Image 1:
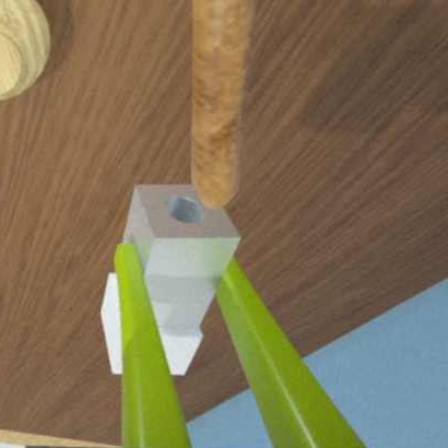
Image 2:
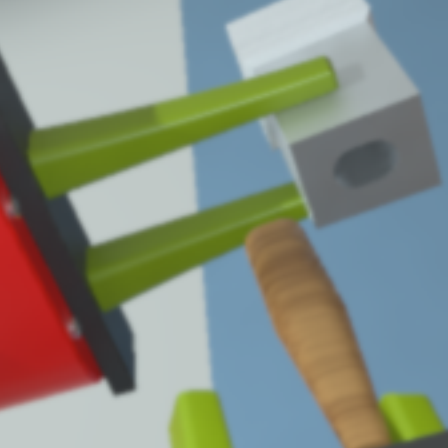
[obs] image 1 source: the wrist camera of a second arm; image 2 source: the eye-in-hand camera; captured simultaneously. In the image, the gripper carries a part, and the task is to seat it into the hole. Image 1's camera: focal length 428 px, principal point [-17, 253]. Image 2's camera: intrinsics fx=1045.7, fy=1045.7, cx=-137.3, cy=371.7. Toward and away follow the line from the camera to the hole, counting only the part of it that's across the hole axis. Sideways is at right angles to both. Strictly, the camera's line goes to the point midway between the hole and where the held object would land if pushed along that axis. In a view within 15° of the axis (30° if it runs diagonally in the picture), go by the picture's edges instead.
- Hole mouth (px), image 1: [183, 209]
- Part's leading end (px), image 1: [213, 199]
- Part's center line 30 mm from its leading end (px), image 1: [221, 49]
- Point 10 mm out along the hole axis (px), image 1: [194, 177]
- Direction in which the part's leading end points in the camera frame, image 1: [0.30, 0.72, 0.63]
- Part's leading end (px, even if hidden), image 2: [271, 234]
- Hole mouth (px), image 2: [365, 164]
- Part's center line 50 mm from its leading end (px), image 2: [322, 344]
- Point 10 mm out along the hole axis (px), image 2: [380, 190]
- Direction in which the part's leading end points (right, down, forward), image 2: [0.21, -0.42, 0.88]
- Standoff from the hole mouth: 18 mm
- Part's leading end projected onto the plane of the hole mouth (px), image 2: [253, 187]
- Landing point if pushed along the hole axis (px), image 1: [189, 261]
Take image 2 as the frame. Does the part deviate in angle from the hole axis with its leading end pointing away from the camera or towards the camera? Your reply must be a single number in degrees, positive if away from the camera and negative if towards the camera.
+14.3
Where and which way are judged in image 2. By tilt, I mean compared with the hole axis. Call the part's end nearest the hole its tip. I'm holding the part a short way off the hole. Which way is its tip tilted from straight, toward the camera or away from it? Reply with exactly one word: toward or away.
away
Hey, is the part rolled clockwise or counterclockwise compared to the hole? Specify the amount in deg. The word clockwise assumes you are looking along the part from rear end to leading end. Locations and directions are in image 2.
Clockwise, 1.7°
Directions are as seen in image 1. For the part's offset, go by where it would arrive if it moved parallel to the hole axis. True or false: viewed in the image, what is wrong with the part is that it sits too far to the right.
True
